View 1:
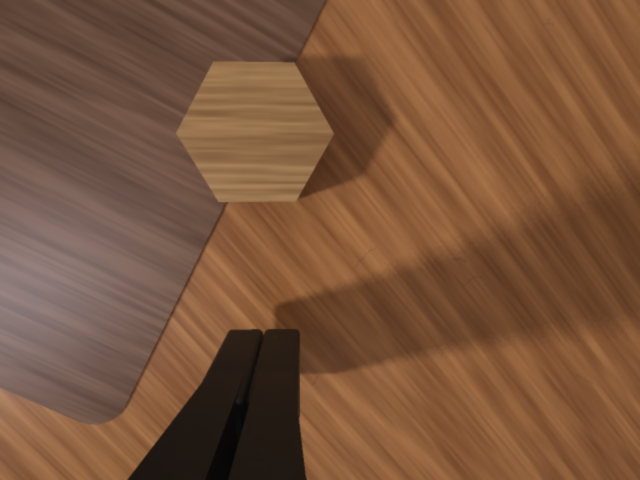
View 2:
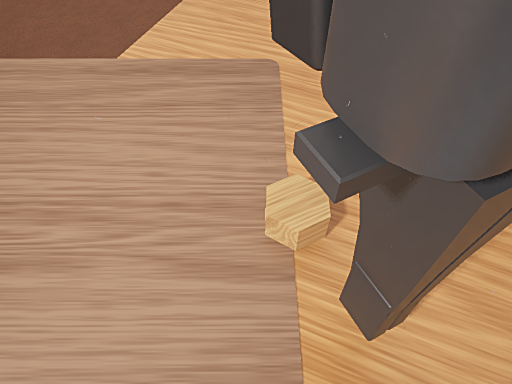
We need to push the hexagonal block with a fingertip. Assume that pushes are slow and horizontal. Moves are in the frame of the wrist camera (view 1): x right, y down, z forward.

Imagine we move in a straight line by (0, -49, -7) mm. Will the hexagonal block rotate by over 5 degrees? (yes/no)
no
